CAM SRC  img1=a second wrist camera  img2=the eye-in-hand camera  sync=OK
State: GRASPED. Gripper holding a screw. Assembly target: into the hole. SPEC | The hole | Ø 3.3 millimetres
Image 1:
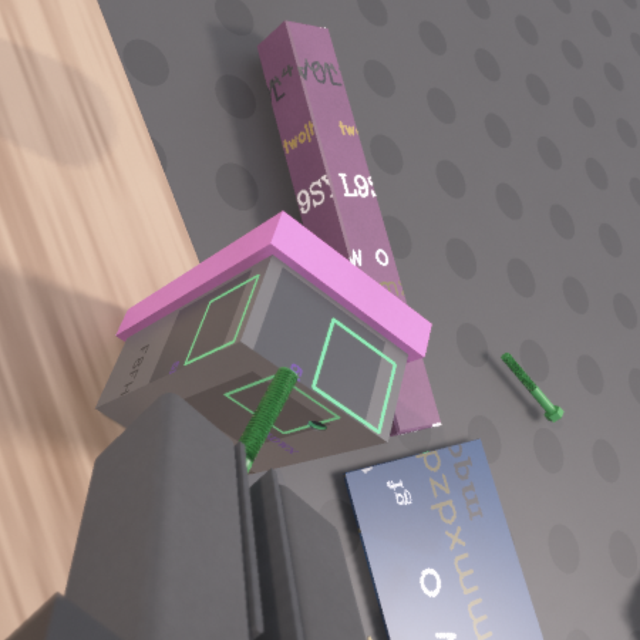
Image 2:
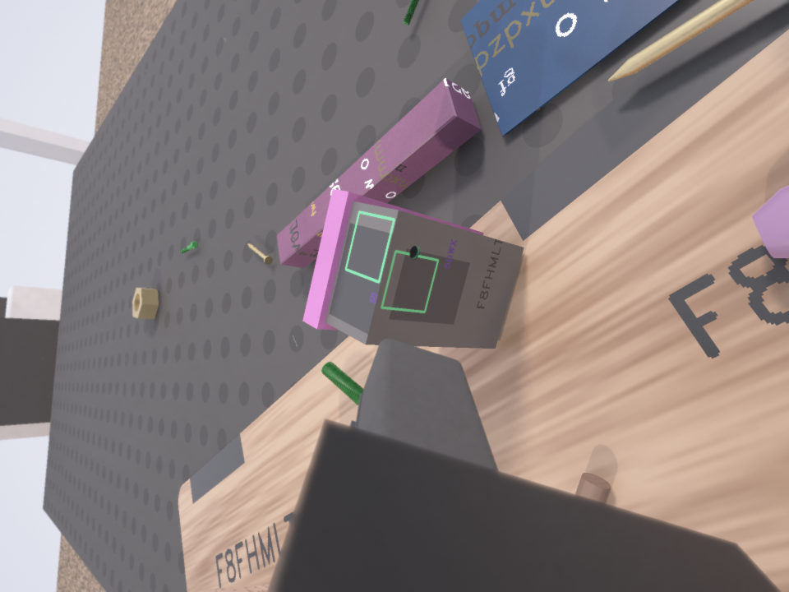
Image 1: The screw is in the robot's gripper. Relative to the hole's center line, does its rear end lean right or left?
left
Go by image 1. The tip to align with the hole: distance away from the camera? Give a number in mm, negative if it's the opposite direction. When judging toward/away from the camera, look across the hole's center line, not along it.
36.5
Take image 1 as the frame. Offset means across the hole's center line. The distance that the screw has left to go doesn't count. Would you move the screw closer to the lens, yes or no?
No
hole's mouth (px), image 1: [317, 426]
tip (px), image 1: [288, 373]
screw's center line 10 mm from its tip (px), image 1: [255, 434]
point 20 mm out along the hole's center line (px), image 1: [286, 532]
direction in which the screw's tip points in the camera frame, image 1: [0.49, -0.71, 0.50]
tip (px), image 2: [327, 367]
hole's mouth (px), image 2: [415, 252]
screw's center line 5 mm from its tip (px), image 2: [342, 380]
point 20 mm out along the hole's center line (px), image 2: [477, 270]
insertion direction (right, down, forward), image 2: [-0.64, -0.26, 0.72]
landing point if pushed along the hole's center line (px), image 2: [297, 347]
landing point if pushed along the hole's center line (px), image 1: [311, 302]
